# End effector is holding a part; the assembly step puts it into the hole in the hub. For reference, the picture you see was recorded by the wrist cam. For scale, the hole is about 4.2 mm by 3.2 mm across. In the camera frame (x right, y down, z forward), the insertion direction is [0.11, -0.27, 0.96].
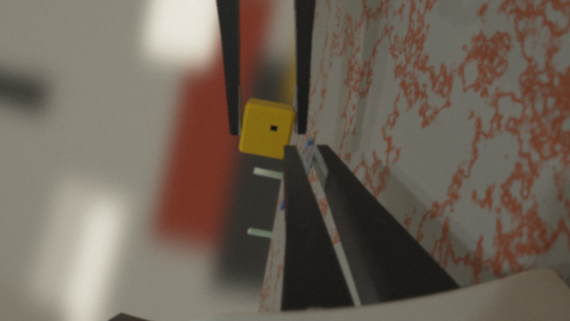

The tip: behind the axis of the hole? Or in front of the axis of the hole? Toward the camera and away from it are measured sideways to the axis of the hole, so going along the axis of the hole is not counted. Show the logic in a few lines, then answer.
Tip at [311, 138], hole at [273, 128]
Gap along the axis ≈ 4.0 mm
Pushed straight in, it lands at [311, 136]
Its miss has a component of 8.4 px away from the viewer
Scale that way ≈ 1.52 px/mm
Offset = 8.4 / 1.52 = 5.5 mm
So: behind
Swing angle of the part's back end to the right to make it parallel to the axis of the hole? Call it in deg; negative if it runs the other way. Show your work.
Tip at [311, 138]
30 mm back along its center line: [307, 157]
If it were straight, that would be at [314, 158]
The difference has a component of 6.7 px to the left
At about 1.87 px/mm, that's 6.7 / 1.87 = 3.6 mm
Its back end leans asin(3.6 / 30) = 7° that way, so its tip points to the right
So: 7
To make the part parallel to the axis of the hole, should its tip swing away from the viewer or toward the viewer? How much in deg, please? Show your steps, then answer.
If it were straight, the part would be seen about 21° from end-on
It's seen about 20° from end-on
Its back end leans 21 - 20 = 1° toward the viewer, so its tip points away from the viewer
So: 1° toward
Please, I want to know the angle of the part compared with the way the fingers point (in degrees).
14
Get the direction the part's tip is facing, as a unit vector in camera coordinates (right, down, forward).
[0.23, -0.25, 0.94]
